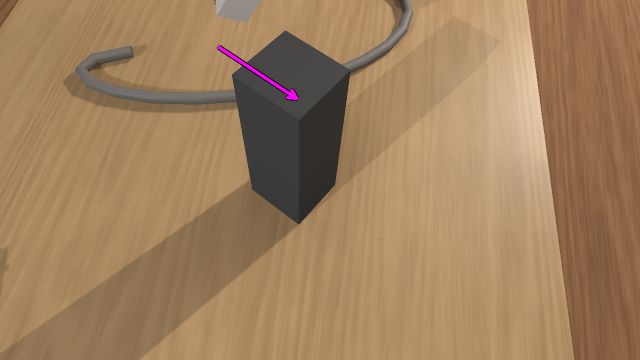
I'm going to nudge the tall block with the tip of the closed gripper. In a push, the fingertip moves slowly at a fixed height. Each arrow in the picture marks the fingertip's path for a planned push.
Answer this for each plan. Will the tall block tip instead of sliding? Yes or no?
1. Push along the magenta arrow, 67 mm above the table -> Yes
